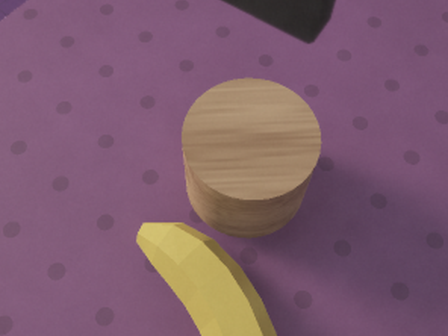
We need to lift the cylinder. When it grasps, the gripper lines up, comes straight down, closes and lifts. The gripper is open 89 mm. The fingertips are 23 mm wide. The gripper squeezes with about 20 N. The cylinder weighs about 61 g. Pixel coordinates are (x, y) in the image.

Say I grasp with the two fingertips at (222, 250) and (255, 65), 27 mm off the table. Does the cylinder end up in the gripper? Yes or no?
Yes
